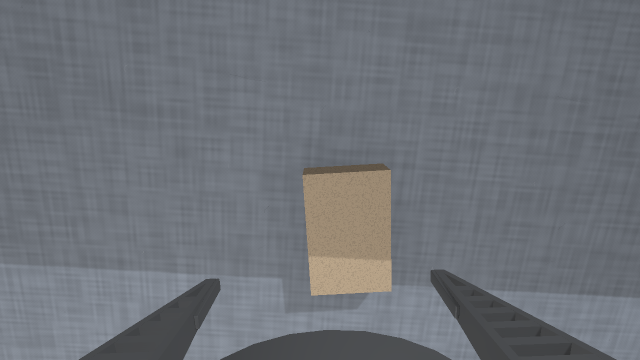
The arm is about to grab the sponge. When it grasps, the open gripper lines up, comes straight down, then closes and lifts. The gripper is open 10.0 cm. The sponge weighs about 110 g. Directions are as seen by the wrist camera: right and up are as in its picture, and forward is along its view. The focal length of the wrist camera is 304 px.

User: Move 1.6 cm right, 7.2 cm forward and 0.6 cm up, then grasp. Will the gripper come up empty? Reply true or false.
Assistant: false

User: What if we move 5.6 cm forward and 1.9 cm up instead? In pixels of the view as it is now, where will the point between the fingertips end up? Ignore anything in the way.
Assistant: [323, 223]

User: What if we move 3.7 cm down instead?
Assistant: [325, 356]

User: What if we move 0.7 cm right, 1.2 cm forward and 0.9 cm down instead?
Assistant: [338, 289]

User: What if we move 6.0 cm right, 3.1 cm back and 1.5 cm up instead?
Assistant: [487, 265]
